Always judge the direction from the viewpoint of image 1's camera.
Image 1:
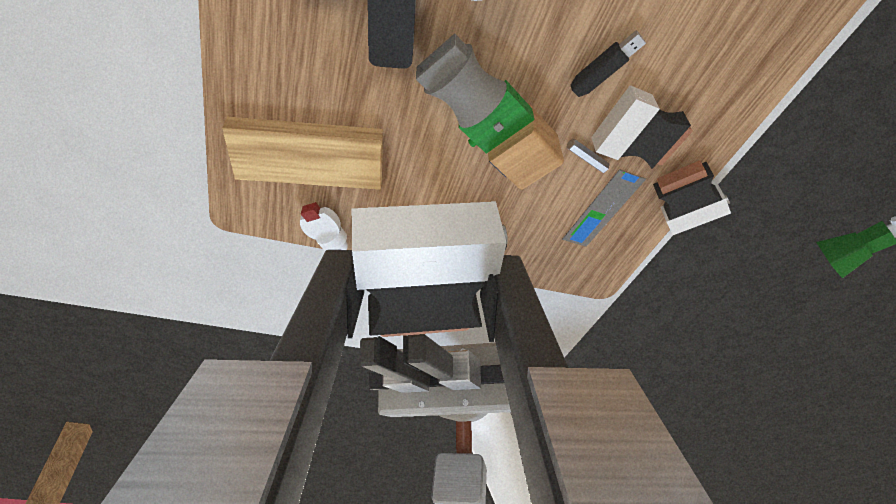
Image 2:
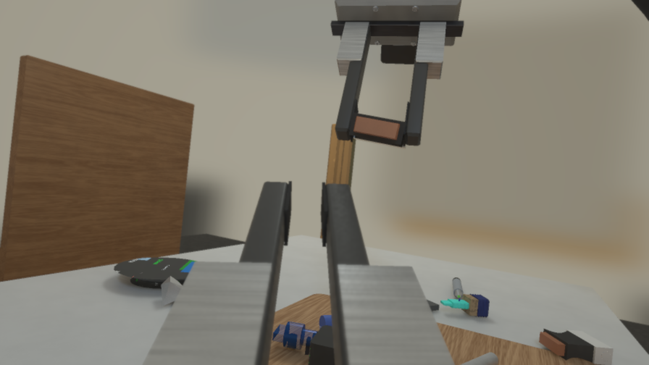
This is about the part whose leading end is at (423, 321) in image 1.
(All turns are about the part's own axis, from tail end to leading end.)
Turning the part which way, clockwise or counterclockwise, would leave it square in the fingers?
clockwise

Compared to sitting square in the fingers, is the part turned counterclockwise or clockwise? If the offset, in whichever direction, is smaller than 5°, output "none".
counterclockwise
